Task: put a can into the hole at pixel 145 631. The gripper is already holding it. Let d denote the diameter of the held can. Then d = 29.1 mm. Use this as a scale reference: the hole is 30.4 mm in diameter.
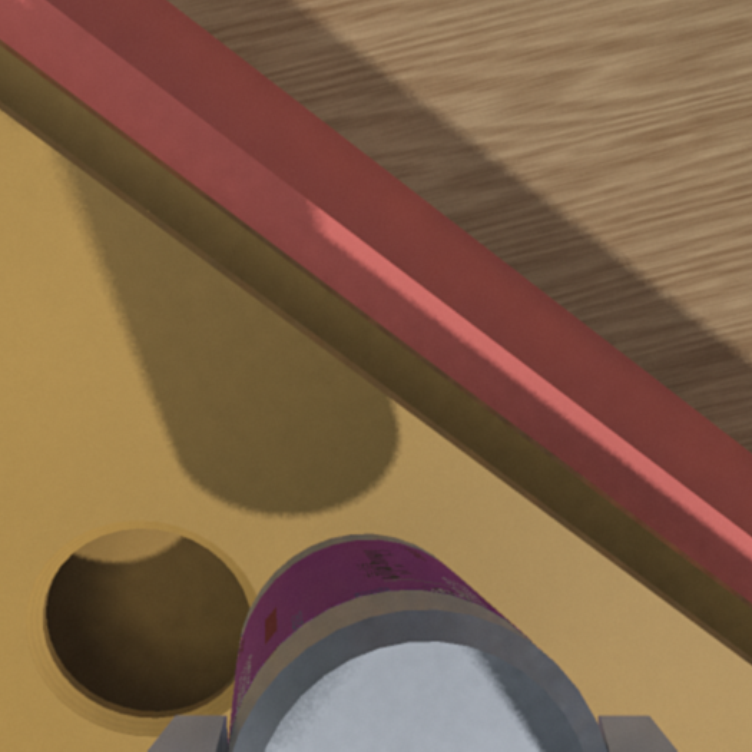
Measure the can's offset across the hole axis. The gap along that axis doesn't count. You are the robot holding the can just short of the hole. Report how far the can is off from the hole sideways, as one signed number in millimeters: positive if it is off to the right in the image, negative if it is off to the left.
+28.1 mm
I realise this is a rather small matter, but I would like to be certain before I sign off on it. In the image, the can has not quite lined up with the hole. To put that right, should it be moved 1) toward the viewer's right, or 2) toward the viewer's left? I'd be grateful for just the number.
2
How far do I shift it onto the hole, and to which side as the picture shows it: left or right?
28.1 mm to the left
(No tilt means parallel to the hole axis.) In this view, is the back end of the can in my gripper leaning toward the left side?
No
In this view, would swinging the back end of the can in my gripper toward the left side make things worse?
No
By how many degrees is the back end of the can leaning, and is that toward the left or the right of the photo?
1.6°, toward the right.
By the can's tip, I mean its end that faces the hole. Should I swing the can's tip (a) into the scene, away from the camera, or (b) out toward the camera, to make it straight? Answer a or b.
b
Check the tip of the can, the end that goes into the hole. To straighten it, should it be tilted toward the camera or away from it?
Toward the camera
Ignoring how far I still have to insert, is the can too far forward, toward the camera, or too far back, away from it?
It's too far forward.
